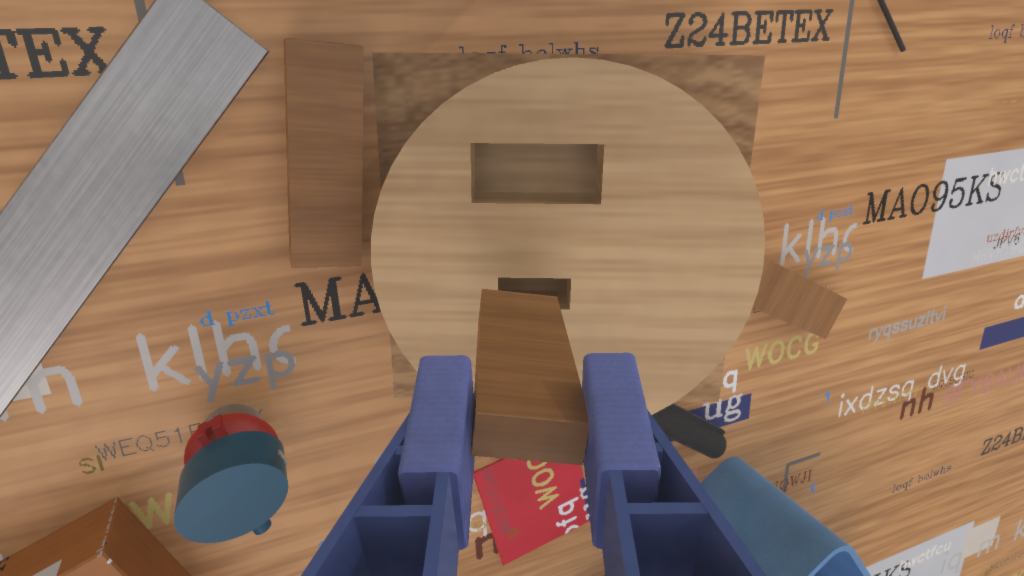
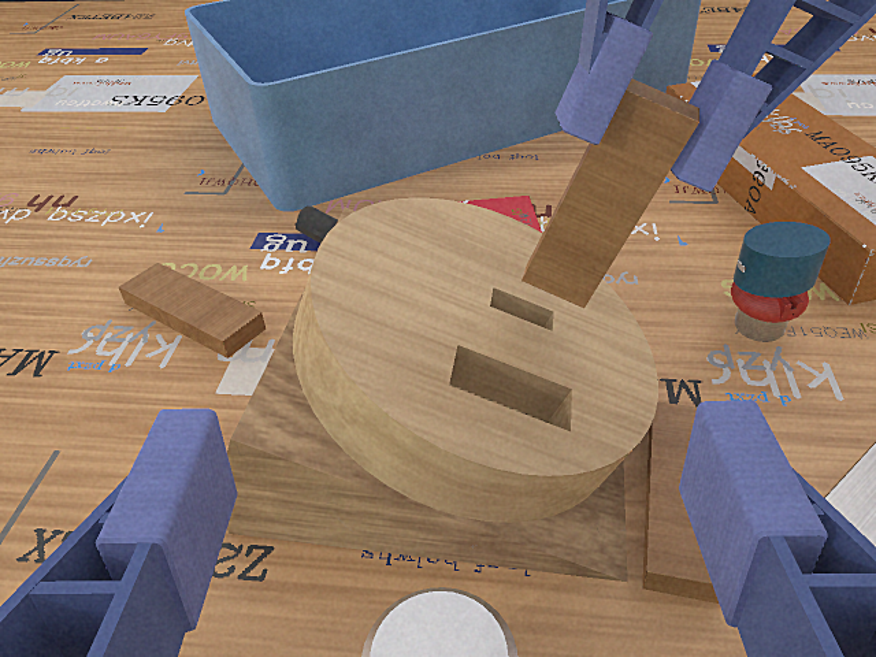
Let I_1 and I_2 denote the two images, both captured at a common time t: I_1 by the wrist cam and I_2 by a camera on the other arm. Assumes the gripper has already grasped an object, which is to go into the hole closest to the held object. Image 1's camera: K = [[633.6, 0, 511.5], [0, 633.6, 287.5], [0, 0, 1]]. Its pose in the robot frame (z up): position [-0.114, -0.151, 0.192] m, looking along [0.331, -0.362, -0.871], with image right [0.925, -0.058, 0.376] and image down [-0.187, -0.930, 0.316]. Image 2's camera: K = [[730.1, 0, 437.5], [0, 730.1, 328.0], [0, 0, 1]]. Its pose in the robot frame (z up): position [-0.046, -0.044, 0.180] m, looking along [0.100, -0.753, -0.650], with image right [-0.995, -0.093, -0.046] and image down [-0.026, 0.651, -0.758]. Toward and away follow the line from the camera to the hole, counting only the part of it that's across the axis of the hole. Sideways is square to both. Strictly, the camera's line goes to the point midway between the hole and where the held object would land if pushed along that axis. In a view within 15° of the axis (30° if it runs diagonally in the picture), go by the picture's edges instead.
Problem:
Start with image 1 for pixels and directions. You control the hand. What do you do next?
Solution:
Swing the object's tail end 2.4° to the left, pivoting on its tip. Turn it 6.5° anticlockwise, as seen from its tail end. Move the object 4.6 mm to the right and 0.8 mm further from the camera. Then slide it straight in.
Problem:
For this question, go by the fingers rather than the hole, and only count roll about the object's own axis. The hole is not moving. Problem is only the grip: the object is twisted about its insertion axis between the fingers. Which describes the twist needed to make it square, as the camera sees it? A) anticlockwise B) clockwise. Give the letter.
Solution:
A
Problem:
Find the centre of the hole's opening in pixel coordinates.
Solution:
(534, 293)
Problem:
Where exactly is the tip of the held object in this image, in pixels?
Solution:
(517, 307)
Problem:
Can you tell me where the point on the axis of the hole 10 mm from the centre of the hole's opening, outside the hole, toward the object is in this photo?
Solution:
(534, 306)
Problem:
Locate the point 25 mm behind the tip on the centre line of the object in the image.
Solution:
(521, 348)
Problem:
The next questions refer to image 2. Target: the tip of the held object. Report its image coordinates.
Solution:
(554, 286)
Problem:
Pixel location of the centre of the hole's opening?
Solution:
(522, 309)
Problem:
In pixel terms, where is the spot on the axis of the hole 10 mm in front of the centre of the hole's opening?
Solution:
(536, 285)
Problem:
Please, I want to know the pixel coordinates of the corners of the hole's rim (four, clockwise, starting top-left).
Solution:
(493, 287), (553, 311), (552, 331), (490, 306)
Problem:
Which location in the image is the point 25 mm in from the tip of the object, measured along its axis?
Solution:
(592, 219)
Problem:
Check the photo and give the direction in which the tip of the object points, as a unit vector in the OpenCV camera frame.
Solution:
[-0.30, 0.68, 0.66]
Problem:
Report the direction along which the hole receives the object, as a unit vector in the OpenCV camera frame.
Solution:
[-0.34, 0.67, 0.66]
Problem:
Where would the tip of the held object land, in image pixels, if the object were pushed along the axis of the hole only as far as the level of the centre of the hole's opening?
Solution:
(536, 315)
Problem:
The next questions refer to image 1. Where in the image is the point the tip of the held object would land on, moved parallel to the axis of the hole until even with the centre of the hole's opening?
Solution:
(517, 291)
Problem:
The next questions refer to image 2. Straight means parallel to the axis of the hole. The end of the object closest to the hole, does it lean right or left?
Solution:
It leans right.
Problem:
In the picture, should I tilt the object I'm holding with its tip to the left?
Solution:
Yes
